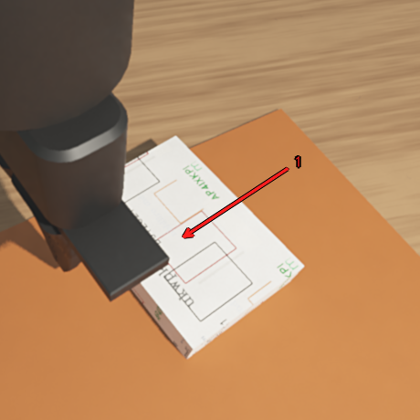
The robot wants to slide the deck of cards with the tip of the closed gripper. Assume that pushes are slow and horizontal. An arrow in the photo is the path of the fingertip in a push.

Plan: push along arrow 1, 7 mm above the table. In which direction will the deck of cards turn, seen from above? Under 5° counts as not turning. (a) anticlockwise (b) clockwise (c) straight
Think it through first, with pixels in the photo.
The push goes from [287, 169] to [184, 236].
In the photo, it goes mostly left.
The center of mass is at [180, 238].
The push's line passes through the center of mass.
Pushing left, through the center of mass, slides it with almost no turn.
Answer: c
